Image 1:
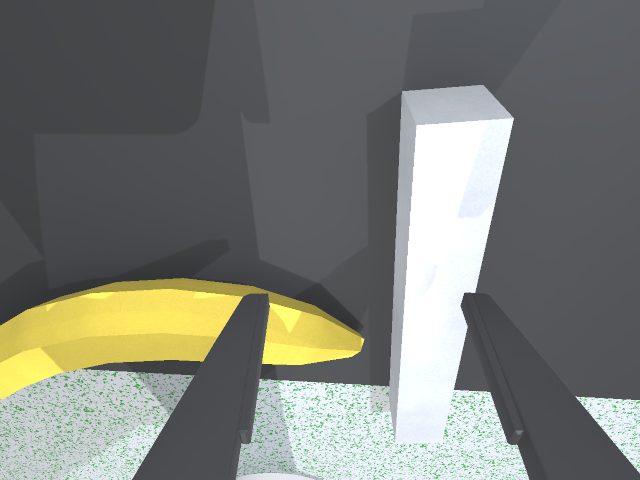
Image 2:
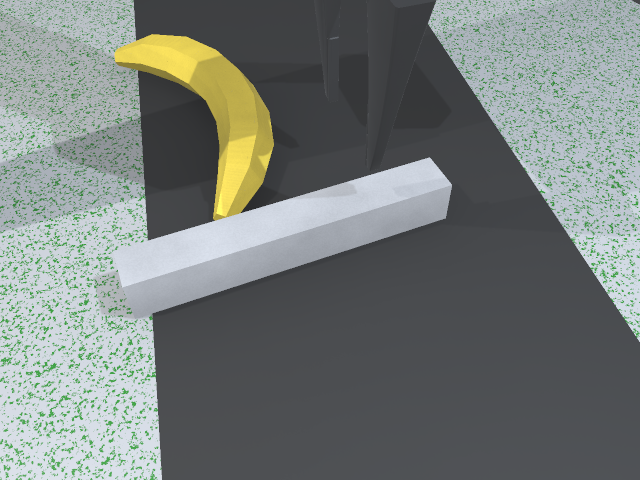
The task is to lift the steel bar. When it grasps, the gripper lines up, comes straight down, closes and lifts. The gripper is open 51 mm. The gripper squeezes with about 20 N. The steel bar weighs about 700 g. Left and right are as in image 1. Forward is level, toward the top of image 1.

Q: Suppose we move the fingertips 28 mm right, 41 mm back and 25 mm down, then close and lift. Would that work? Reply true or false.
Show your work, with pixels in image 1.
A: Open fingertips: (358, 325) and (494, 325)
Their height above the table: 18 mm
Way in: clear.
The fingers overlap it by 6 mm from their tips.
Width at the pads: 23 mm
Once gripped, the pads press on it head-on.
Weight: about 700 g
Center of mass: (427, 312), 1 mm horizontally from the middle of where it's gripped
The pads can hold that.
Answer: true
